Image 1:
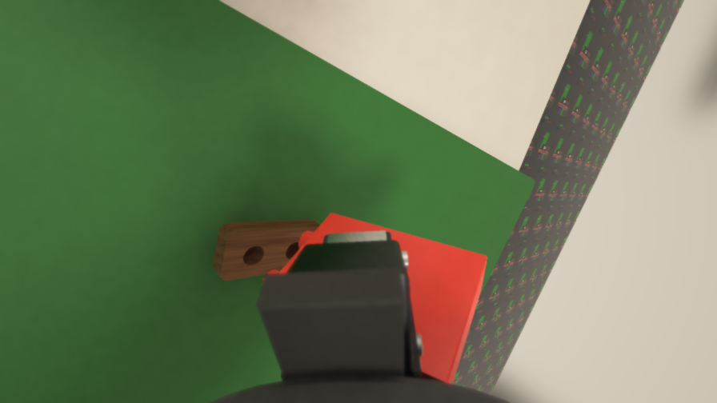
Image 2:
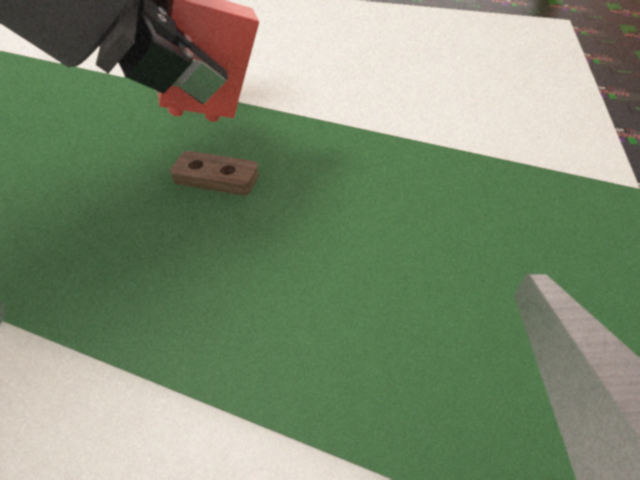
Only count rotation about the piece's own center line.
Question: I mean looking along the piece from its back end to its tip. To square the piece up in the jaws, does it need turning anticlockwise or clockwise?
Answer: clockwise
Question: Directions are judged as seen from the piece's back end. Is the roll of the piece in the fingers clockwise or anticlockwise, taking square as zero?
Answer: anticlockwise
